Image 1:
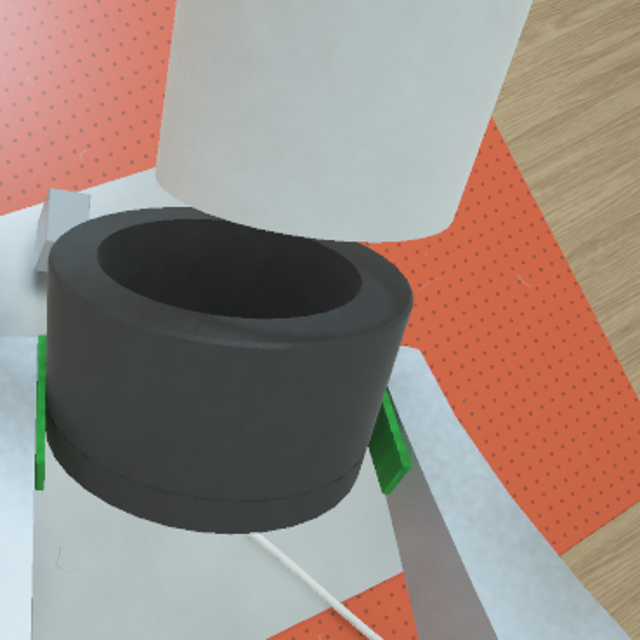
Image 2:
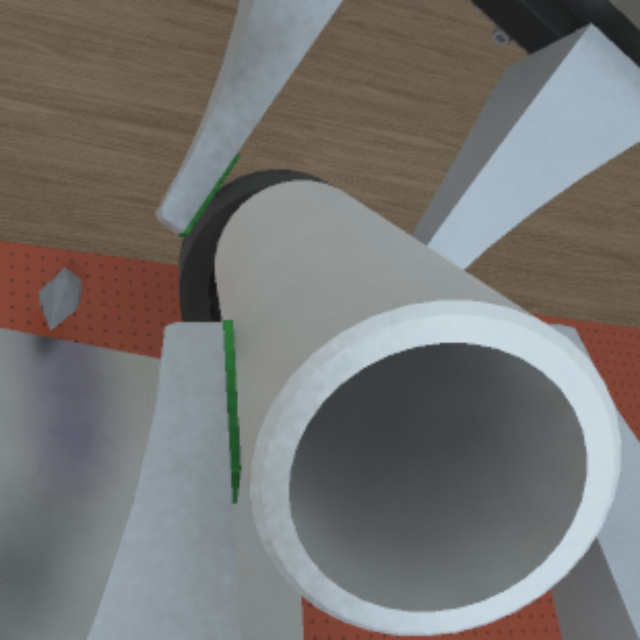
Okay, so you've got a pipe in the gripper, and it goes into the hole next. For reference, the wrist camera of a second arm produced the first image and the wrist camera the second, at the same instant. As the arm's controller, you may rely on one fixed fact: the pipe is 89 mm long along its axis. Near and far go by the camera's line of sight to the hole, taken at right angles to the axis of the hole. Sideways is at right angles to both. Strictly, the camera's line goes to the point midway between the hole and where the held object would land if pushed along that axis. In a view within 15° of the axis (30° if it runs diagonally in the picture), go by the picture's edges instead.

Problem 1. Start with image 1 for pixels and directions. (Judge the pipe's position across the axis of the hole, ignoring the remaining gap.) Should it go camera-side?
No.
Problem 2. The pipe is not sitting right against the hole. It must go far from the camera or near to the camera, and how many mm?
Far from the camera, by 4.8 mm.
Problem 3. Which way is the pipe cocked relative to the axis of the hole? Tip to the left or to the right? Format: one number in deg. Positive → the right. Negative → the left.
-2
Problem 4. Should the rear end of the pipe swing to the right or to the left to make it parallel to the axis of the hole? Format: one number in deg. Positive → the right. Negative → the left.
-2
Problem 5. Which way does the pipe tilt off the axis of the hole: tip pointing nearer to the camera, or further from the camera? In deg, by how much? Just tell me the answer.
0°
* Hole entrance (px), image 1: (226, 261)
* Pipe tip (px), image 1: (299, 189)
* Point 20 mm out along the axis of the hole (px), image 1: (257, 73)
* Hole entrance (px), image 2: (288, 295)
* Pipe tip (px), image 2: (298, 266)
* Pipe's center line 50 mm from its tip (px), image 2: (348, 346)
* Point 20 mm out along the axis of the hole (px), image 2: (302, 324)
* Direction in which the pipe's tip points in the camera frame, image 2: [0.00, -0.35, 0.94]
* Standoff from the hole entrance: 10.4 mm
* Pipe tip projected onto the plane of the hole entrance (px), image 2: (290, 254)
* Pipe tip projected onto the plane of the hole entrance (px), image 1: (279, 284)
